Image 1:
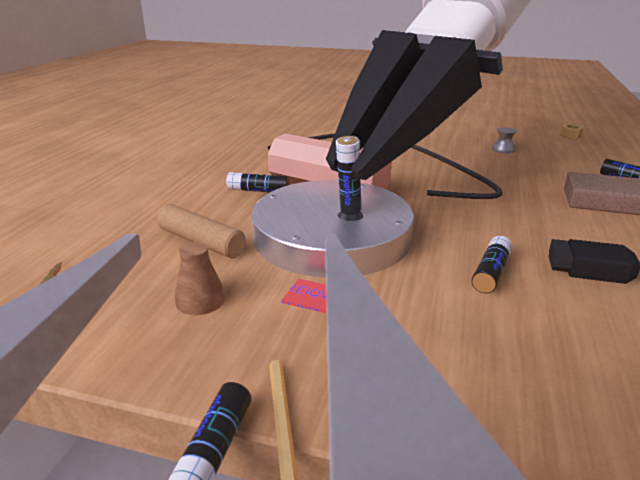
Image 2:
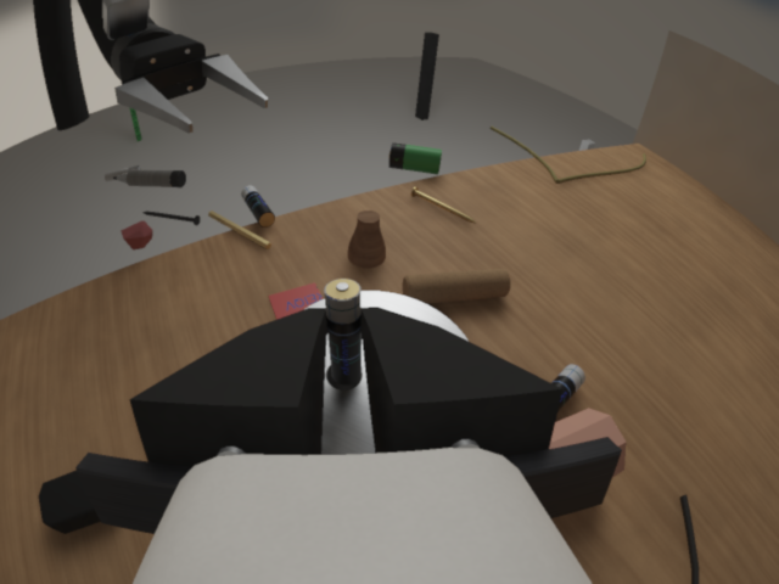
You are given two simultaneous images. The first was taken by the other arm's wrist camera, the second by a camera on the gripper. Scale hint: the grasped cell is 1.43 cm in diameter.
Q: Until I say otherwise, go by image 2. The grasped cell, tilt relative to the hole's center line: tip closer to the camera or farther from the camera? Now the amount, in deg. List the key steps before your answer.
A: If it were straight, the grasped cell would be seen about 33° from end-on
It's seen about 41° from end-on
Its top leans 41 - 33 = 8° farther from the camera, so its tip points closer to the camera
Answer: closer, 8 deg
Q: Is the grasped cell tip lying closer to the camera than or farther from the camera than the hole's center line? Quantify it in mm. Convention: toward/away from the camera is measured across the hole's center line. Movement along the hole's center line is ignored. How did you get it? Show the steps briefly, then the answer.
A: Image 2: tip at (346, 373), hole at (344, 374)
Image 1: tip at (350, 209), hole at (350, 215)
Let g be the gap along the axis, d the offset away from image 2's camera, and s the offset to the right in image 2
s ≈ 1.2 mm
In image 2 it looks 0.3 mm out along the axis: 0.54 g + 0.84 d - 0.01 s = 0.3
In image 1 it looks 3.8 mm out along the axis: 0.9 g - 0.34 d + 0.27 s = 3.8
Solving: g = 3.2 mm, d = -1.7 mm
Answer: closer, 1.7 mm
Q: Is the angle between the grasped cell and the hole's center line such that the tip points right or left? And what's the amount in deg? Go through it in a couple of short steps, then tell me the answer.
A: Tip at (346, 373)
50 mm back along its center line: (342, 288)
If it were straight, that would be at (345, 300)
The difference has a component of 2.8 px left
At about 2.64 px/mm, that's 2.8 / 2.64 = 1.1 mm
Its top leans asin(1.1 / 50) = 1° that way, so its tip points right
Answer: right, 1 deg
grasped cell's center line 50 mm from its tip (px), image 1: (347, 140)
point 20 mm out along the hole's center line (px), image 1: (351, 187)
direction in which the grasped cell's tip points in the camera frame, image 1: [0.08, 0.81, 0.58]
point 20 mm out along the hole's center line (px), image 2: (343, 350)
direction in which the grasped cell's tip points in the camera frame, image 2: [-0.04, 0.80, 0.60]
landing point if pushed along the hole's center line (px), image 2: (346, 377)
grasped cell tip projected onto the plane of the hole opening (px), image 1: (350, 213)
